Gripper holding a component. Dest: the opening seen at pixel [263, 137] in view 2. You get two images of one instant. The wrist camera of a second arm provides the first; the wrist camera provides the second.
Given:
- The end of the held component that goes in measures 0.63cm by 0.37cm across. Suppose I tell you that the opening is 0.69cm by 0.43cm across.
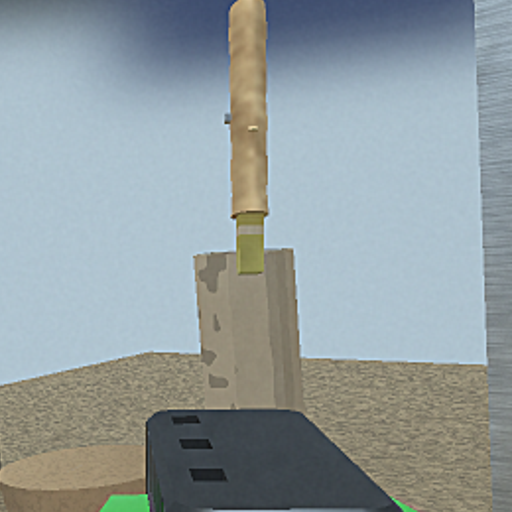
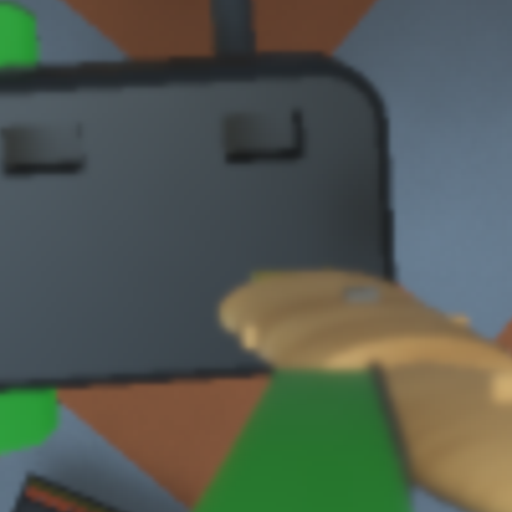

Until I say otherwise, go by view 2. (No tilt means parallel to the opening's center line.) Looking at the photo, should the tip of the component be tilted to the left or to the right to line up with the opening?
To the right.
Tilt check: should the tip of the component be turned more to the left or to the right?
right
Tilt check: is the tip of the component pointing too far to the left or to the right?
left
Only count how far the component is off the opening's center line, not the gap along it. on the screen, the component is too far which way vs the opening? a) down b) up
a
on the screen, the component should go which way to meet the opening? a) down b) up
b
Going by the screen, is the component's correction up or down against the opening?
The correction is up on the screen.
